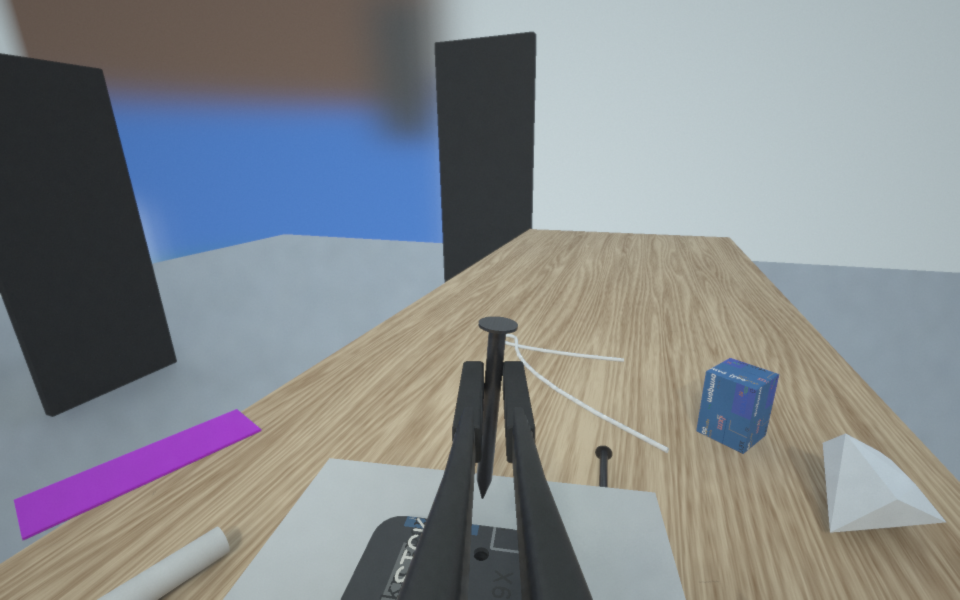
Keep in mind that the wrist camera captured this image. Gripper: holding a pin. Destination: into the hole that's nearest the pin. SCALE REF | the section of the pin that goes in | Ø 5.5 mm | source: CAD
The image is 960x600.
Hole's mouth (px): (481, 553)
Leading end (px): (482, 498)
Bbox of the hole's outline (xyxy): [473, 547, 489, 560]
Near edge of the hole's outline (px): (481, 560)
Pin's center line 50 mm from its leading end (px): (494, 370)
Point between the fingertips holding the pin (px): (493, 375)
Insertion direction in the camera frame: [0.02, 0.95, 0.31]
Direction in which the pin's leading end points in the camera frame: [-0.07, 0.95, 0.31]
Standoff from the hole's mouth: 29.0 mm
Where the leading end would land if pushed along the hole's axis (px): (483, 561)
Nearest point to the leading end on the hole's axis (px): (480, 491)
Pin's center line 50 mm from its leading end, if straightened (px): (480, 370)
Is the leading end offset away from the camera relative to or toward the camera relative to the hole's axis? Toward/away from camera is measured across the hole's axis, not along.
Toward
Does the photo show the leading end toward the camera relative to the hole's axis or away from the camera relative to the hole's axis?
Toward
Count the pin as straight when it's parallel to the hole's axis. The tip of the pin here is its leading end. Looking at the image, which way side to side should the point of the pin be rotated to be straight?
Right
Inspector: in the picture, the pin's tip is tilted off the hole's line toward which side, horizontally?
Left
